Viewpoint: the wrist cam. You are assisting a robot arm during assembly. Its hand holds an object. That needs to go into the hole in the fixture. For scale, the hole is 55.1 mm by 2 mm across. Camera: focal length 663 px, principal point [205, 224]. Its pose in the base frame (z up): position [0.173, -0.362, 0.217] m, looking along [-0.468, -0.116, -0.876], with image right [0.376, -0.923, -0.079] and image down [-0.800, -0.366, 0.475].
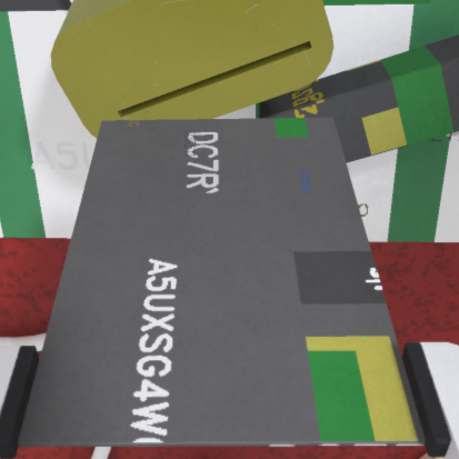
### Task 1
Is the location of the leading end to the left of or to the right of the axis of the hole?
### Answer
Right
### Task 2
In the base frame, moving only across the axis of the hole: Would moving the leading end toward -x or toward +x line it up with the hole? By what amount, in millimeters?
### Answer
3.1 mm -x
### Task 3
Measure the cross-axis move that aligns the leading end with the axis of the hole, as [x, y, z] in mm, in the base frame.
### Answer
[-3.1, 0.2, -0.4]
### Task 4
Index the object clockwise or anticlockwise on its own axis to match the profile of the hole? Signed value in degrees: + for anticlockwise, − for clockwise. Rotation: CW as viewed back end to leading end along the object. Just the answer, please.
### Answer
21
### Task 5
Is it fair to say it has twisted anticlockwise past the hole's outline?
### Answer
No
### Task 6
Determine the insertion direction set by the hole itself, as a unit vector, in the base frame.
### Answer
[0.14, 0.13, -0.98]
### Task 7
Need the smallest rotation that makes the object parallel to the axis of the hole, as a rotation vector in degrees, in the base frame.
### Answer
[0, 0, 0]
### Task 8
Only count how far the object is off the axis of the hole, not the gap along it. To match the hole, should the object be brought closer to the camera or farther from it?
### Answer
Farther
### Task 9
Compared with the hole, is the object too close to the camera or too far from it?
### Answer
Too close
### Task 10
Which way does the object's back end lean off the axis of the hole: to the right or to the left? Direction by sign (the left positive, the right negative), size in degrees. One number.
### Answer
0
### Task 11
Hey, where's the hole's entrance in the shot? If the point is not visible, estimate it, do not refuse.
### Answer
[211, 80]
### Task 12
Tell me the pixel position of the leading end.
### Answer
[217, 120]
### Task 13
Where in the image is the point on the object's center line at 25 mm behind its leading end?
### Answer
[217, 181]
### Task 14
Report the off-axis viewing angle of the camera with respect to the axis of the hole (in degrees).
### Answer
26
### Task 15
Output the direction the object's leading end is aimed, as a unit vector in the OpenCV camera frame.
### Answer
[0.01, -0.62, 0.78]
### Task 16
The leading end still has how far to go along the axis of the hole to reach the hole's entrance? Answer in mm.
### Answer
26.1 mm
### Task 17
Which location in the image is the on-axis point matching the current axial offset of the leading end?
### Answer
[211, 130]
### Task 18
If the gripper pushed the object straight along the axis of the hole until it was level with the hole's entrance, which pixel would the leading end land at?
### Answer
[216, 70]
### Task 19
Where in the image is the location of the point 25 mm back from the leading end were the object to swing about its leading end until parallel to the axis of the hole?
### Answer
[217, 181]
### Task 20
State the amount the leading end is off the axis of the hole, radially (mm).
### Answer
3.2
